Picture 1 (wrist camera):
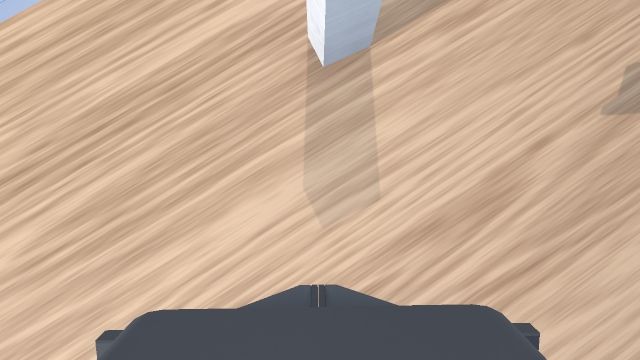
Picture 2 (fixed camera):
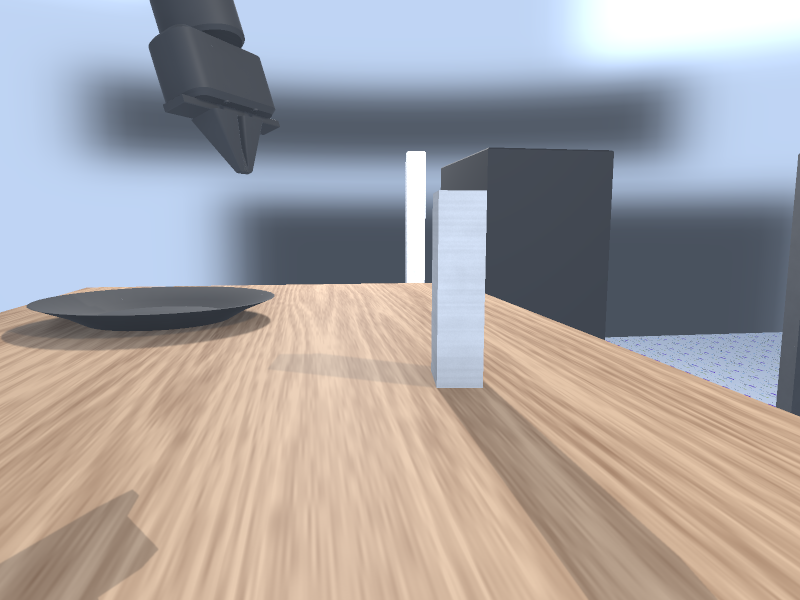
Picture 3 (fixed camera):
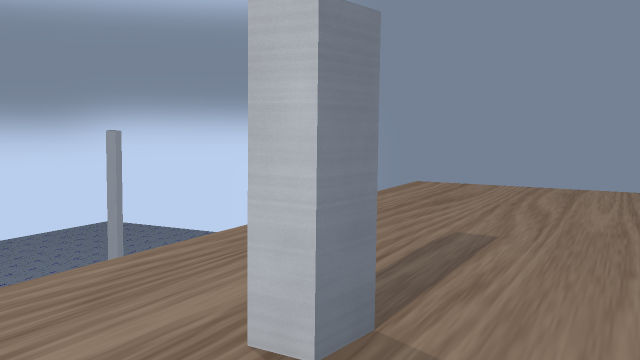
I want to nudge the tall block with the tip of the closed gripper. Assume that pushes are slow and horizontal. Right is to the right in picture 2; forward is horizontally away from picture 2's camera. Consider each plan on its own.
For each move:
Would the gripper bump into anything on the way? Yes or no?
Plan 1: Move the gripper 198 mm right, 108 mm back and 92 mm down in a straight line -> Yes
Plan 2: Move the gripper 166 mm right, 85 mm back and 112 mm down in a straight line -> Yes
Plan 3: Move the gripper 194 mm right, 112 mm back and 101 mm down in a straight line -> Yes
